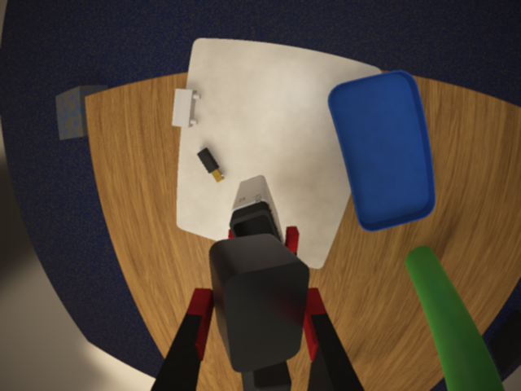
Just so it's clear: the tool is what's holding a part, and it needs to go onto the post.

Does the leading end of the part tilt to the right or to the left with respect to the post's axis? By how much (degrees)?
left, 20°

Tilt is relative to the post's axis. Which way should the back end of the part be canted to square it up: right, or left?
It should be canted left.

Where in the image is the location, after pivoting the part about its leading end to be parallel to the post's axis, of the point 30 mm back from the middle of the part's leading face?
(243, 330)

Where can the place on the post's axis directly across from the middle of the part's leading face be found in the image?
(261, 292)

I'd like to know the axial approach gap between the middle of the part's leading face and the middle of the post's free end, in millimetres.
51 mm

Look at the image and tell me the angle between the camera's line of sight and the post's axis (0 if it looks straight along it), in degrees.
28°

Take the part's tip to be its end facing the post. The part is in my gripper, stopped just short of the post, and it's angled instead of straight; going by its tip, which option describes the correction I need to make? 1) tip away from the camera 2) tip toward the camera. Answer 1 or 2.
2

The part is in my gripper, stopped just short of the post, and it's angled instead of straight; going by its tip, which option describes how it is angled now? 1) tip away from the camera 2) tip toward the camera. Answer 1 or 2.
1

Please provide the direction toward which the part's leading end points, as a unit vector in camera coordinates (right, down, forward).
[-0.35, -0.21, 0.91]

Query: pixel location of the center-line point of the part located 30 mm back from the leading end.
(267, 324)

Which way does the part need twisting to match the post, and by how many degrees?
Counterclockwise, 20°

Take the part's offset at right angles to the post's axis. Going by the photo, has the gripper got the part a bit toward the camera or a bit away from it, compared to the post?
A bit toward the camera, 3 mm.

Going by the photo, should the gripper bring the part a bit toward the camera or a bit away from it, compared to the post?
A bit away from the camera, 3 mm.

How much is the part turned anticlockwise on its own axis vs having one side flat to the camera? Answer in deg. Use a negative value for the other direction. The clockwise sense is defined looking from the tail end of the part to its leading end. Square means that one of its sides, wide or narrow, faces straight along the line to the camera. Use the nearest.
-22

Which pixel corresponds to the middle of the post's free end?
(260, 247)

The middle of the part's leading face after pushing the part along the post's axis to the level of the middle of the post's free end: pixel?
(248, 244)

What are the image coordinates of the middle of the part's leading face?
(245, 288)

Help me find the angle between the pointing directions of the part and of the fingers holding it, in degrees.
20°
